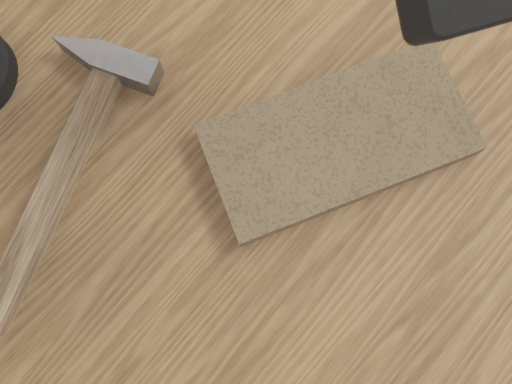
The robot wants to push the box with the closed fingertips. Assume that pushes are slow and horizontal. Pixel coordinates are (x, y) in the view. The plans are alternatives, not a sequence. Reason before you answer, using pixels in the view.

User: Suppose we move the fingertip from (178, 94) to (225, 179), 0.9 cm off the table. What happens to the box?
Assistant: Center of mass: (337, 140)
Looking along the push, its line passes 9.4 cm right of the center of mass.
Pushing on the right turns it counterclockwise.
Answer: It slides, and turns counterclockwise by about 20° (seen from above).

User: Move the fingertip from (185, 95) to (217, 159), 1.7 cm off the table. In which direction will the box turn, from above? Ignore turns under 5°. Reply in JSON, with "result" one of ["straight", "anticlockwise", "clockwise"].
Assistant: Center of mass: (337, 140)
Looking along the push, its line passes 9.3 cm right of the center of mass.
Pushing on the right turns it counterclockwise.
Answer: {"result": "anticlockwise"}

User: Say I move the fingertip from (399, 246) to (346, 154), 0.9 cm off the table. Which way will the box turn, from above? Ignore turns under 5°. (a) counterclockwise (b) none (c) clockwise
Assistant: Center of mass: (337, 140)
Looking along the push, its line passes 0.2 cm right of the center of mass.
That leaves almost no lever to turn it.
Answer: b
